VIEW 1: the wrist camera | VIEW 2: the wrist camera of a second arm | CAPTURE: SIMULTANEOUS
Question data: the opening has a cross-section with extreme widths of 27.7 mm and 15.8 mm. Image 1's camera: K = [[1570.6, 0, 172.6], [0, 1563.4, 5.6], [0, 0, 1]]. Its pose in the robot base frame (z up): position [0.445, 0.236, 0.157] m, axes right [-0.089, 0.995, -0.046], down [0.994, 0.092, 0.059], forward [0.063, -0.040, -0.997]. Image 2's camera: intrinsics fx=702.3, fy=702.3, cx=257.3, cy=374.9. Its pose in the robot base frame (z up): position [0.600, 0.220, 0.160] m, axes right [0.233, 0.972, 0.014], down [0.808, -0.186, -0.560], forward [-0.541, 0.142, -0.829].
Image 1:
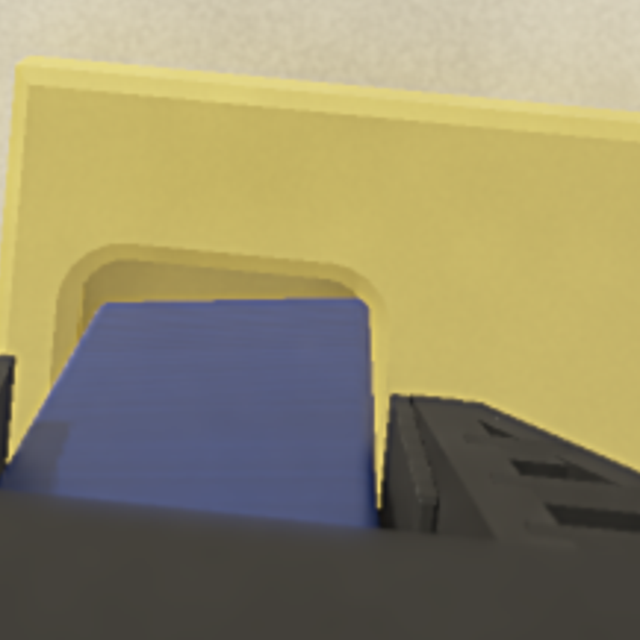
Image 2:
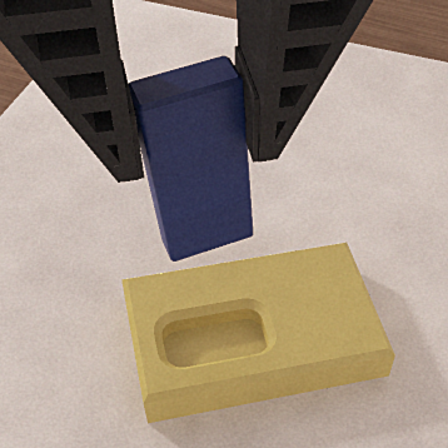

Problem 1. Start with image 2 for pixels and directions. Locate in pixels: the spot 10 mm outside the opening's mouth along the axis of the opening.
[213, 308]
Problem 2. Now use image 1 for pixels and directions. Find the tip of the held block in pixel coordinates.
[234, 354]
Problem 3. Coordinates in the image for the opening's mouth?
[219, 355]
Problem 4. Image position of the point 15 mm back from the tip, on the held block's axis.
[217, 421]
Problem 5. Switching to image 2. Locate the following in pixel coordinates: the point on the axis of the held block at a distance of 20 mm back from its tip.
[198, 175]
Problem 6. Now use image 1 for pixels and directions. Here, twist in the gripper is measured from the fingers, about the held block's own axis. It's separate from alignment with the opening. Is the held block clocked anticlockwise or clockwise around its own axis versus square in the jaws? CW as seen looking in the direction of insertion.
Anticlockwise
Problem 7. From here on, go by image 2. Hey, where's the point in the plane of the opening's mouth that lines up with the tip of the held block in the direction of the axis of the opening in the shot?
[212, 309]
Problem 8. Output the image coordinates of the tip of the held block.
[207, 238]
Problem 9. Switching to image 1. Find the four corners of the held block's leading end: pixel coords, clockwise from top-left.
[108, 310], [358, 305], [362, 398], [114, 401]
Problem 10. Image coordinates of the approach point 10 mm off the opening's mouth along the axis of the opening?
[217, 387]
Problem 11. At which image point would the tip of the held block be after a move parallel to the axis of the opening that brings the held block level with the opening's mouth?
[236, 274]
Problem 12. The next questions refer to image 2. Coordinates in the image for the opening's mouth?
[214, 332]
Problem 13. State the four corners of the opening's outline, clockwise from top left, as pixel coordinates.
[158, 319], [258, 301], [272, 346], [168, 365]
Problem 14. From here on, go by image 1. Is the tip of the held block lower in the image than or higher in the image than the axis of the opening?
Higher
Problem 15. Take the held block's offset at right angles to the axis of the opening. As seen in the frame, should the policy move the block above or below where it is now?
Below
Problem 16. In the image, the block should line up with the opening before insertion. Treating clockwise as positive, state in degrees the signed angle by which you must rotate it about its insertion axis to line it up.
+8°
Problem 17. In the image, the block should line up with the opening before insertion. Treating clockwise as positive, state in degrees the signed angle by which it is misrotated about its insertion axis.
-8°
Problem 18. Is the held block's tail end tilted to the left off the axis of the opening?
Yes
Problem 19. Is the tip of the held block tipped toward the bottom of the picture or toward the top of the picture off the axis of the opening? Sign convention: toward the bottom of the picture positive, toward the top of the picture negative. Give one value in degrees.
-1
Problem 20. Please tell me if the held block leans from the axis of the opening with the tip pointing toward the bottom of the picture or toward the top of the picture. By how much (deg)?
Up, 1°
